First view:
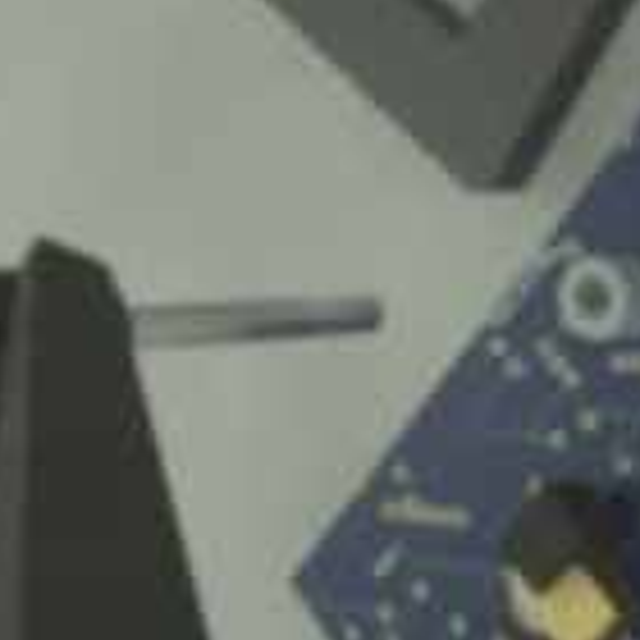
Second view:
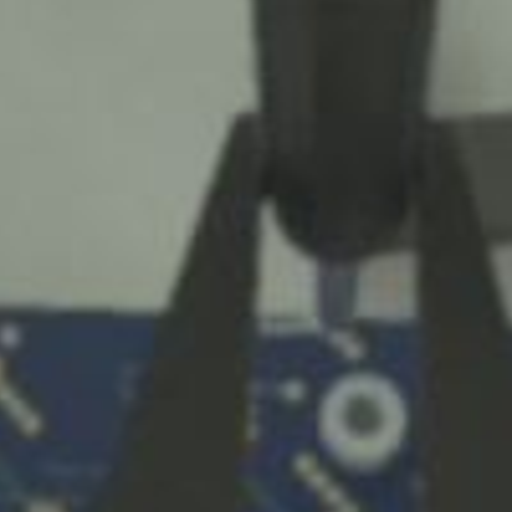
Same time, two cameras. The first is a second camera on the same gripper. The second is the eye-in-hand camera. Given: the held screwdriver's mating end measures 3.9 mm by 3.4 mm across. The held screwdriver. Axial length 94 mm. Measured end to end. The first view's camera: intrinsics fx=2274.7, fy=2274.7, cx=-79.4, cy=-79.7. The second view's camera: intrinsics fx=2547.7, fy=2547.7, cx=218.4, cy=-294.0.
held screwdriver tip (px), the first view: (371, 313)
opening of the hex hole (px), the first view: (592, 297)
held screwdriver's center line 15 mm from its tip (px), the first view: (260, 320)
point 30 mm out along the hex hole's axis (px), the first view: (389, 305)
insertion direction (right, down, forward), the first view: [0.80, 0.07, 0.59]
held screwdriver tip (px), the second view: (335, 315)
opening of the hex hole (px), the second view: (363, 416)
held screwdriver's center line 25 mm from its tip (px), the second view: (338, 236)
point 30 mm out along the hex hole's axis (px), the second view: (369, 333)
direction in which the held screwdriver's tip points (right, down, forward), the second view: [0.03, 0.47, 0.88]
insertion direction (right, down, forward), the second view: [0.03, 0.49, 0.87]
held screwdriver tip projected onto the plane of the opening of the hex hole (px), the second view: (333, 396)
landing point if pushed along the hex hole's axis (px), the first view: (565, 305)
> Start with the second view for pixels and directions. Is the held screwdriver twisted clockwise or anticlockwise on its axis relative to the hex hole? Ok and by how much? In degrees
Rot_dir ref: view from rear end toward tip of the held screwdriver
Unclear from this view: probably between 1° clockwise and 30° anticlockwise. I'd look again from closer, or from another side.
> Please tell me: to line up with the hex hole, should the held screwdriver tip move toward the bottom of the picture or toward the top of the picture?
down
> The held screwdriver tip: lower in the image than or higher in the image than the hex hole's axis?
higher
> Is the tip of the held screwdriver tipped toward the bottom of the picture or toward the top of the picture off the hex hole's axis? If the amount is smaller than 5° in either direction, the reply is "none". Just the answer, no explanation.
none
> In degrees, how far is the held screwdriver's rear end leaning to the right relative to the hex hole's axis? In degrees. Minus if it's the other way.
0
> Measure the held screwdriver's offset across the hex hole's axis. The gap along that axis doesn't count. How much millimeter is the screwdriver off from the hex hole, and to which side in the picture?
3 mm to the left
